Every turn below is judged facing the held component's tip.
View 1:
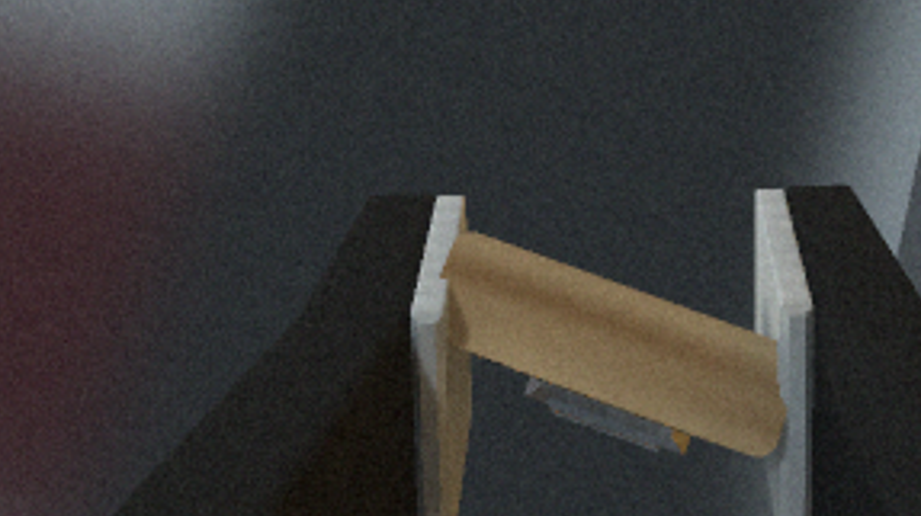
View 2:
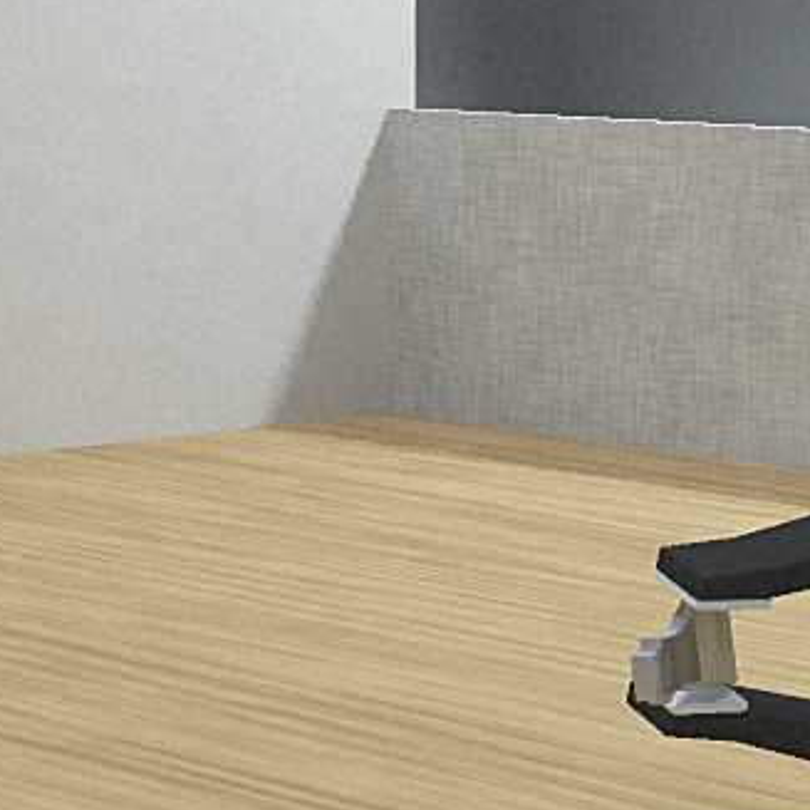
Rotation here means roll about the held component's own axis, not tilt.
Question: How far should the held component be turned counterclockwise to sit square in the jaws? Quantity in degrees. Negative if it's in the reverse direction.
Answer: -21
